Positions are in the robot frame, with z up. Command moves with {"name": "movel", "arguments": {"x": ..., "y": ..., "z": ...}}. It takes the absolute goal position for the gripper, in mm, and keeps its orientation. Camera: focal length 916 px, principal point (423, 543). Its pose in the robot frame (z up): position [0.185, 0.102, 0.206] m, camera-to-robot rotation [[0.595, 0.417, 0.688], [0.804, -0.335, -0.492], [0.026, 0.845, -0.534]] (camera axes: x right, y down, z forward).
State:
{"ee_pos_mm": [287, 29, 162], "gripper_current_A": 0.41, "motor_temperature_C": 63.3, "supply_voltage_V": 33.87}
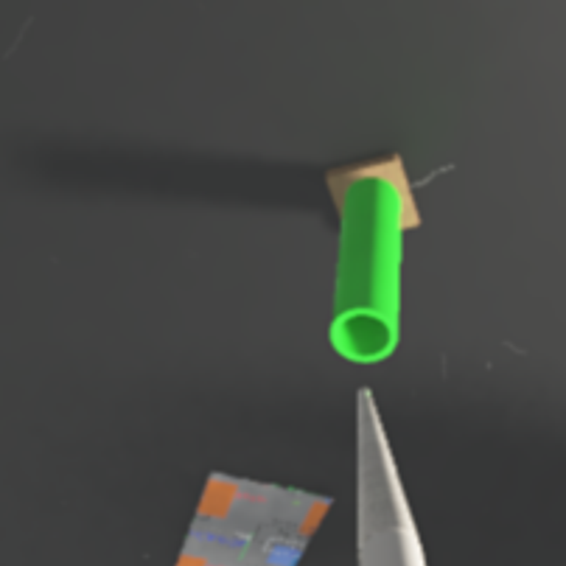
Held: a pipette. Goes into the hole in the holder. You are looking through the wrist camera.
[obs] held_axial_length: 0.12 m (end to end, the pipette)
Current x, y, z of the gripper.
[287, 29, 162]
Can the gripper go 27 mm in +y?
{"name": "movel", "arguments": {"x": 287, "y": 56, "z": 162}}
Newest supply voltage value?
33.87 V
